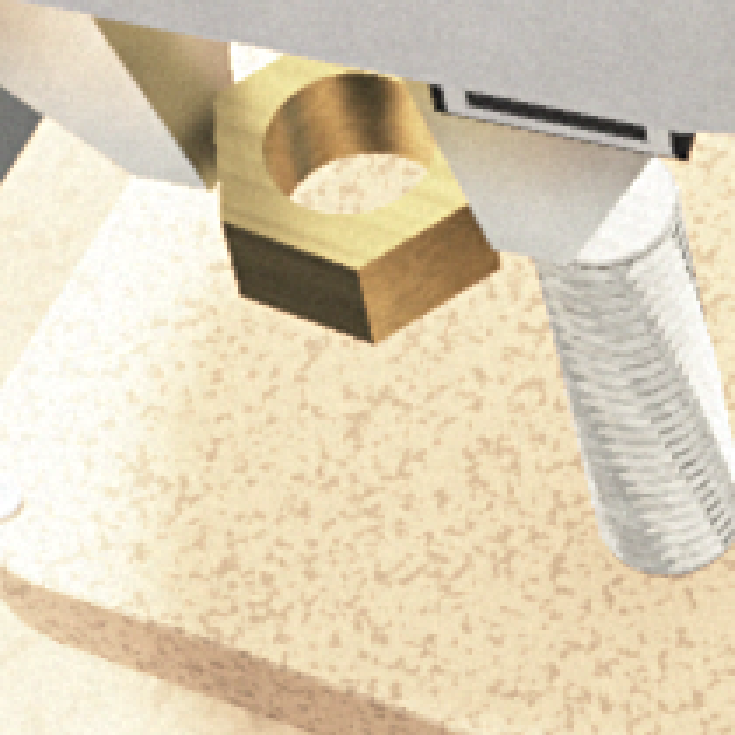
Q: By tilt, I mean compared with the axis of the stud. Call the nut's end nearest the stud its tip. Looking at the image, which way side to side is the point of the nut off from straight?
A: Left
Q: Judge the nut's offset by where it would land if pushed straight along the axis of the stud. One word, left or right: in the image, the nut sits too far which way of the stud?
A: left
